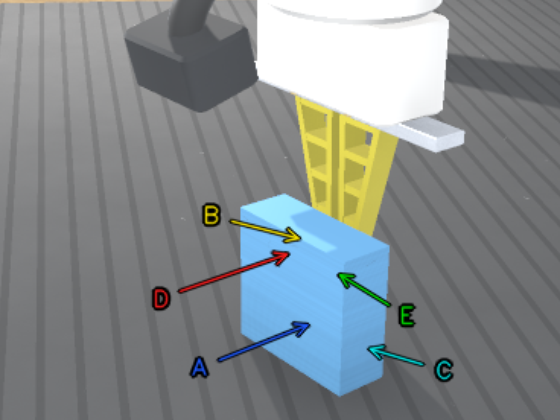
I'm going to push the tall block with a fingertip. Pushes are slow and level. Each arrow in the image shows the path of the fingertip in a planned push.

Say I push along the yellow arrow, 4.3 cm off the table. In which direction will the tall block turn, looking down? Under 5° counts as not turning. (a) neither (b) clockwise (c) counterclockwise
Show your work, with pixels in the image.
The push goes from (231, 221) to (298, 238).
In the image, it goes mostly right.
The center of mass is at (311, 292). Projected to the push's height, it's at (311, 265).
The push's line passes above the center of mass.
Pushing right, above the center of mass, turns it clockwise.
Answer: b
